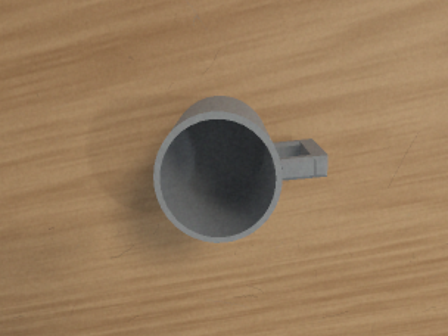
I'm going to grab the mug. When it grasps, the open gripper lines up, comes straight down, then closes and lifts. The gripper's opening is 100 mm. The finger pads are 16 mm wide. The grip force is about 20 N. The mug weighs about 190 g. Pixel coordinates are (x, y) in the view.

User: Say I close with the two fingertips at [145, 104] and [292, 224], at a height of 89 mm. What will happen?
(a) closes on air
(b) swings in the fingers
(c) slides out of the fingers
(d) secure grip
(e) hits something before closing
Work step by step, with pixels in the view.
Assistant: Way in: clear.
Between the pads: nothing. They close 4 mm short of it.
Answer: a
